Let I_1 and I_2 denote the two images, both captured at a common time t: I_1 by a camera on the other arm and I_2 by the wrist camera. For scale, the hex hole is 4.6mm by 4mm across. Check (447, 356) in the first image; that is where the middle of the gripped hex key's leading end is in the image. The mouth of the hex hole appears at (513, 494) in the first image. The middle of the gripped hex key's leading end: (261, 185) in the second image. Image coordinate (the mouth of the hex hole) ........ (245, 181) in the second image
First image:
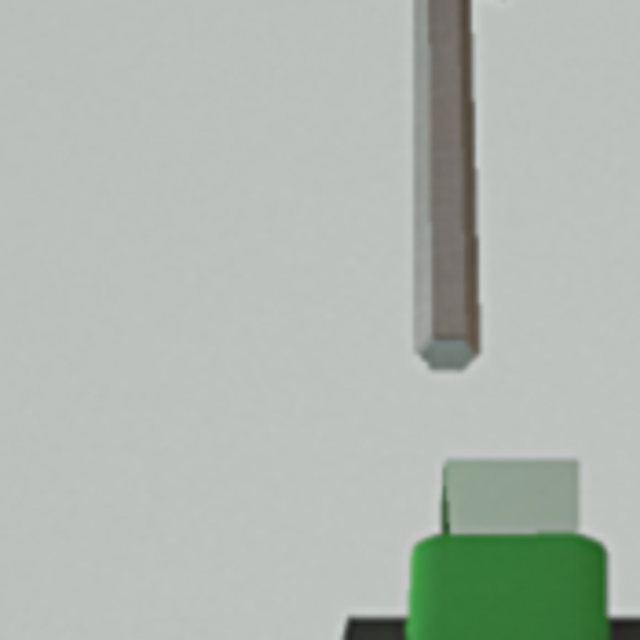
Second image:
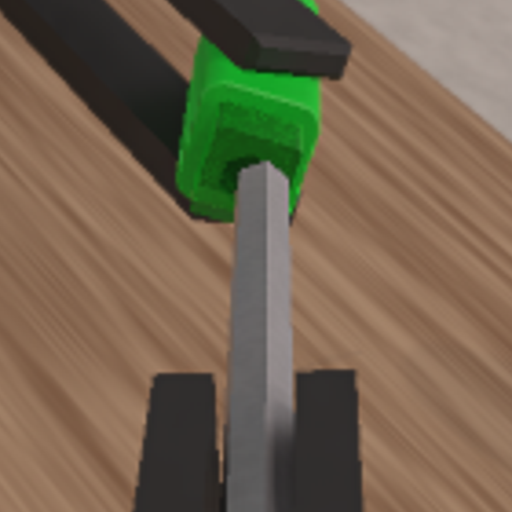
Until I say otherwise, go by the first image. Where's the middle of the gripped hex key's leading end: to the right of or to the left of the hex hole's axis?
left
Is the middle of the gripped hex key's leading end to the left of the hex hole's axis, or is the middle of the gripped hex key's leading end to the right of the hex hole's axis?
left
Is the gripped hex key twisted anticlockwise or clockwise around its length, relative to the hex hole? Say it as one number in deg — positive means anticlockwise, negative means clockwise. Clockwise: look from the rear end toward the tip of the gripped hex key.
+5
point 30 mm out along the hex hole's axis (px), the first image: (521, 111)
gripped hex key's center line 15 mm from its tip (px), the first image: (444, 170)
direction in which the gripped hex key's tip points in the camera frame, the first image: [0.04, 0.85, -0.52]
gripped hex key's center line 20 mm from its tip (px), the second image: (260, 294)
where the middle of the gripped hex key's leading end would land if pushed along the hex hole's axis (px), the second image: (264, 135)
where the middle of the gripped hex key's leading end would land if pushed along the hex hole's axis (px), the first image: (441, 497)
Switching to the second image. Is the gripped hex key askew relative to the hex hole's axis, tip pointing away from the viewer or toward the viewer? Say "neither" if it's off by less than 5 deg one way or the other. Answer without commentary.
neither
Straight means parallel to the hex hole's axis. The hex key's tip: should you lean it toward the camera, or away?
toward
